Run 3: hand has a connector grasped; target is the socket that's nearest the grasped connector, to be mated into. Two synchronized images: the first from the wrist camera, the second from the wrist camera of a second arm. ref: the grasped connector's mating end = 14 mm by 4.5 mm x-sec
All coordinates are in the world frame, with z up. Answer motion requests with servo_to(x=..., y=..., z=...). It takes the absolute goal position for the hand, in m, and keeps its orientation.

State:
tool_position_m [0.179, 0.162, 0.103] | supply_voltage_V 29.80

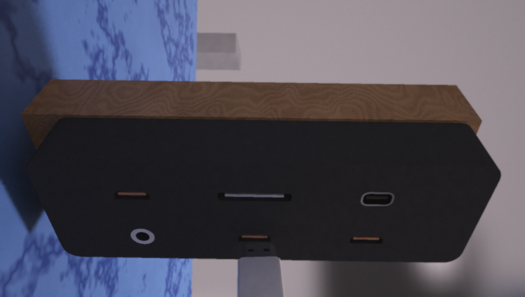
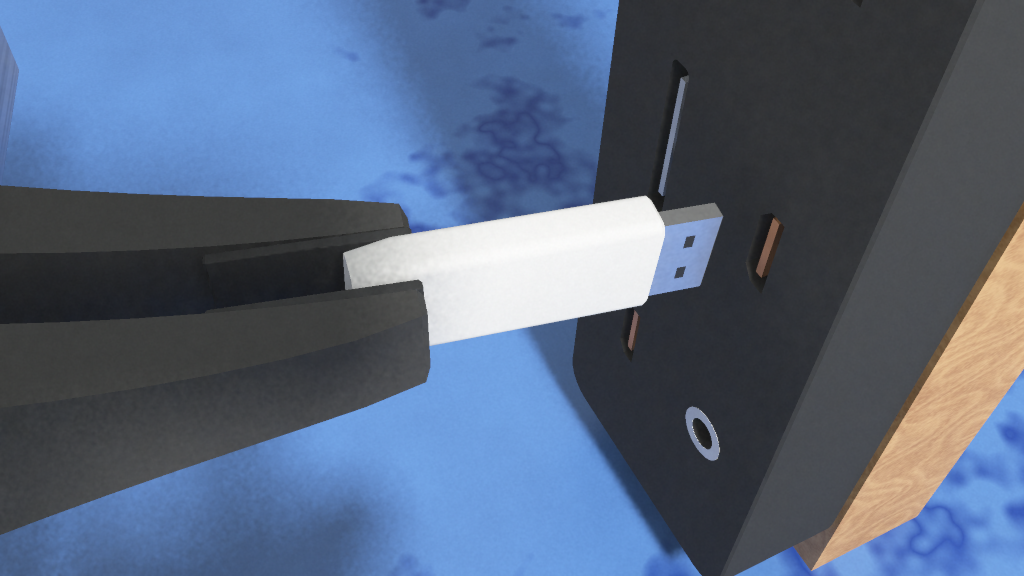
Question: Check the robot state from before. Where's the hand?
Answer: [0.179, 0.162, 0.103]

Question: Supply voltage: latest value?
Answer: 29.80 V
